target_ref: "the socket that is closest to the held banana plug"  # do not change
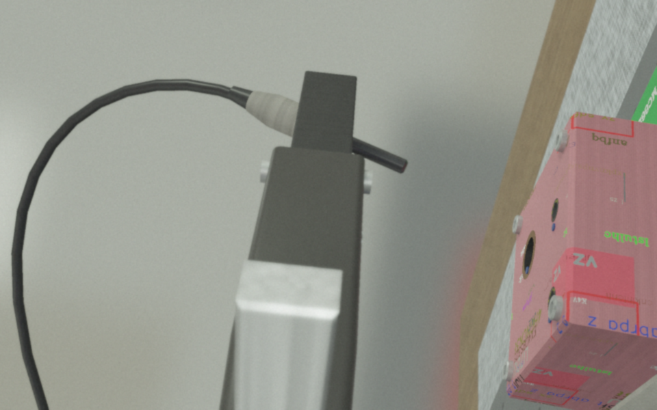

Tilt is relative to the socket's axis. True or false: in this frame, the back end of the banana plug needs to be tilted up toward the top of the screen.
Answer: False

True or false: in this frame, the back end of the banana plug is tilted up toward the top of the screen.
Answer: True

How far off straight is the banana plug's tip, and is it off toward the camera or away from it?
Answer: 6°, toward the camera

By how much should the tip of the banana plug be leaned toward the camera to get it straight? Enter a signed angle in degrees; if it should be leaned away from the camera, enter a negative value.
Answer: -6°

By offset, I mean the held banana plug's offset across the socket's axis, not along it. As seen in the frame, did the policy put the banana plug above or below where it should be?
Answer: Above

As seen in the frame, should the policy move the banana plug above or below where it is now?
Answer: Below

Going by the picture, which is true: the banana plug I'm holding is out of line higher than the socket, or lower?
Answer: higher

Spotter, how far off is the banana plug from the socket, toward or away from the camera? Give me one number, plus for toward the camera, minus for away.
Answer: -6 mm

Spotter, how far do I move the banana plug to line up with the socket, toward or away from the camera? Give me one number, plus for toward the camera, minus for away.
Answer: +6 mm
